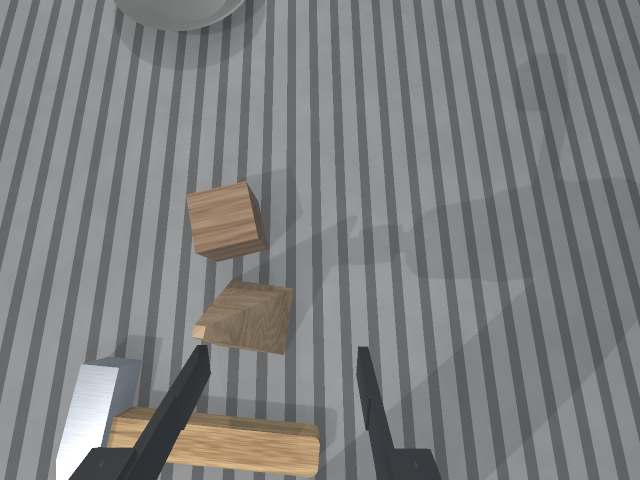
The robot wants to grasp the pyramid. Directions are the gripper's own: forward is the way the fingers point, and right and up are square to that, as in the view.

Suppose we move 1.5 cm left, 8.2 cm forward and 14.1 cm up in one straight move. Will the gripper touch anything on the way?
Yes

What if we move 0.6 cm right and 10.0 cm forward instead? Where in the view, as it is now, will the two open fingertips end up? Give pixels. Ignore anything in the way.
[258, 277] and [348, 278]

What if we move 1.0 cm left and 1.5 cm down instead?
[193, 382] and [337, 383]

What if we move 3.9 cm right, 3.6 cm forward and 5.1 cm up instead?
[288, 246] and [418, 247]

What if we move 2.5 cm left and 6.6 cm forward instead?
[208, 296] and [312, 297]
